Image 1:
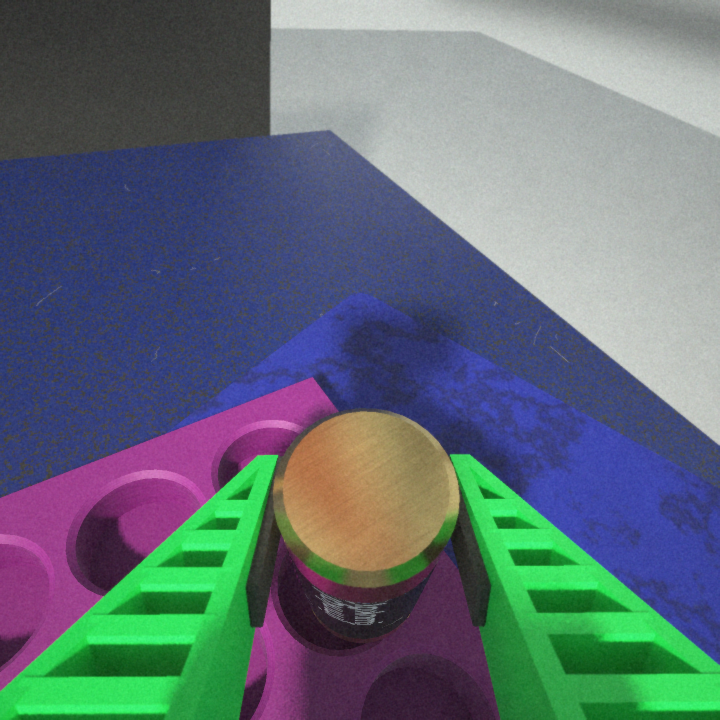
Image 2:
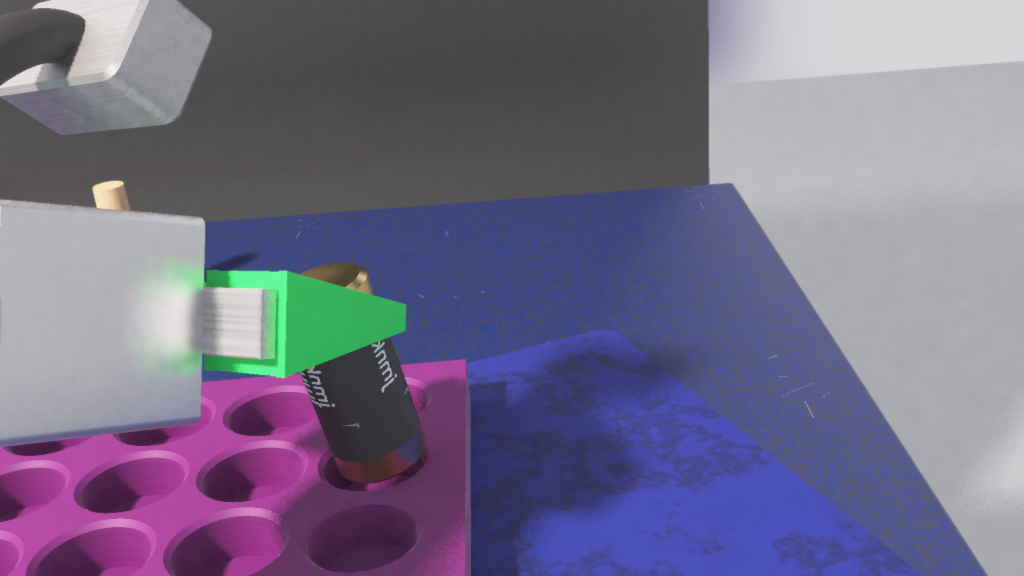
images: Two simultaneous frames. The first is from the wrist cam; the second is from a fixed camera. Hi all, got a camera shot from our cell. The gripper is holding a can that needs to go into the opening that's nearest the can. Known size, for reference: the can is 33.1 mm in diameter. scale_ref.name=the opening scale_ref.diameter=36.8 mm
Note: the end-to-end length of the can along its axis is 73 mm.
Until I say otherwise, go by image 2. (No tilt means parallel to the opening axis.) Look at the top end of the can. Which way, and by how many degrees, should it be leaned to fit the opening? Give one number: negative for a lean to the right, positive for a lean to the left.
-11°

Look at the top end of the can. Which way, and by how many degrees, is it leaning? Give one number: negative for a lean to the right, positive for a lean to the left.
+11°
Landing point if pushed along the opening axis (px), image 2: (385, 464)
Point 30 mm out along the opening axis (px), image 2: (362, 387)

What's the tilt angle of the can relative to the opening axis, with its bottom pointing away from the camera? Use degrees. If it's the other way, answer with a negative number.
0

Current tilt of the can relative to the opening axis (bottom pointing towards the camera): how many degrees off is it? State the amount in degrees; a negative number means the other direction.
0
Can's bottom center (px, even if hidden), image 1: (361, 580)

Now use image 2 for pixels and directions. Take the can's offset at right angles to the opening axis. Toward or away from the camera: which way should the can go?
Away from the camera
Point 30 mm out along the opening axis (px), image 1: (352, 536)
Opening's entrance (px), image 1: (339, 579)
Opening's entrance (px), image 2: (373, 459)
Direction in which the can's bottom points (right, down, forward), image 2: [0.25, 0.87, 0.42]
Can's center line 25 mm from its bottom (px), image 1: (362, 557)
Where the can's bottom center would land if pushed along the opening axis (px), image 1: (360, 583)
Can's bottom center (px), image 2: (384, 458)
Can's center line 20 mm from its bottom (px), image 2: (367, 412)
